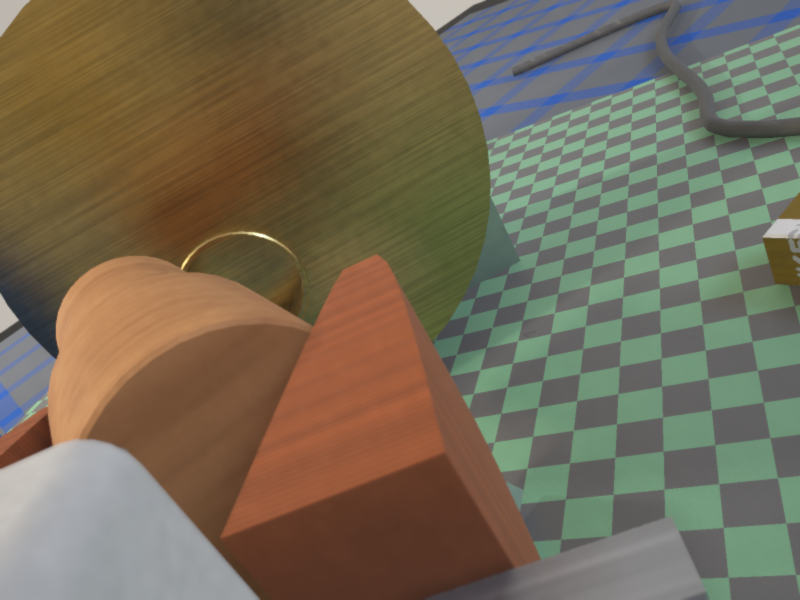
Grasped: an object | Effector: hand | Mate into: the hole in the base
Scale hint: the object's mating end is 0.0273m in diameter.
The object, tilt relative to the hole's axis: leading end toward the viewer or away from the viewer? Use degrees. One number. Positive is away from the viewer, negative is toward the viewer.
15.4
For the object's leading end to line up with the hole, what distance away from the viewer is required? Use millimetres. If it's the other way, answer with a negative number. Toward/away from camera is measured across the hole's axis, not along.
0.8
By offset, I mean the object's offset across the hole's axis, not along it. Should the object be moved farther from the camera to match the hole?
Yes
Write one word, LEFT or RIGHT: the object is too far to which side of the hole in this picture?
LEFT
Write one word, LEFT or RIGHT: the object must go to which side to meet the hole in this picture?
RIGHT
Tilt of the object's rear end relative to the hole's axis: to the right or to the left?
Right
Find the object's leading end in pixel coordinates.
[137, 328]
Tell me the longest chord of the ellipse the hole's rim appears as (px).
121 px
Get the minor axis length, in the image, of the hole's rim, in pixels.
109 px
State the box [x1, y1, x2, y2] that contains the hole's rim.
[182, 238, 302, 347]
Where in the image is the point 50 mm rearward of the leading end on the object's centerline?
[201, 417]
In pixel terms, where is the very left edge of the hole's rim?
[183, 281]
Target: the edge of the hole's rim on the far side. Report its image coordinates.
[230, 346]
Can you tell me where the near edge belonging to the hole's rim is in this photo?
[257, 240]
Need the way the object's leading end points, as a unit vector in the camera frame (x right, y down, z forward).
[-0.48, -0.19, 0.85]
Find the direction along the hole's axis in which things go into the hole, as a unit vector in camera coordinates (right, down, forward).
[-0.17, -0.39, 0.91]
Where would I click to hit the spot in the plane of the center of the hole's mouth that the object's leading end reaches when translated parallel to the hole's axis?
[159, 272]
